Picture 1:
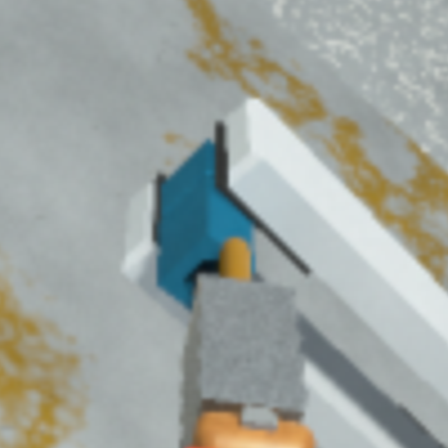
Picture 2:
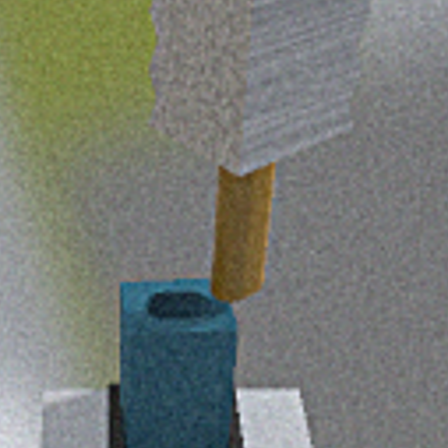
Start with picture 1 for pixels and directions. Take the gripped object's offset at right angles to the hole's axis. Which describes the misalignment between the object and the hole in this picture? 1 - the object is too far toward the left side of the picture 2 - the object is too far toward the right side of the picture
2
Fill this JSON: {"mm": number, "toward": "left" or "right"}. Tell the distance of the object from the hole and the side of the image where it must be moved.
{"mm": 3.7, "toward": "left"}
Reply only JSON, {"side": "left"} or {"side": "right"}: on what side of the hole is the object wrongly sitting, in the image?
{"side": "right"}
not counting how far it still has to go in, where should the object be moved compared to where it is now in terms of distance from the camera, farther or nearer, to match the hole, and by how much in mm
farther, 4.1 mm
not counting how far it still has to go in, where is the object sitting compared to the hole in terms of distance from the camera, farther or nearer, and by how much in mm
nearer, 4.1 mm
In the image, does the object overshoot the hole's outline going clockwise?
No.
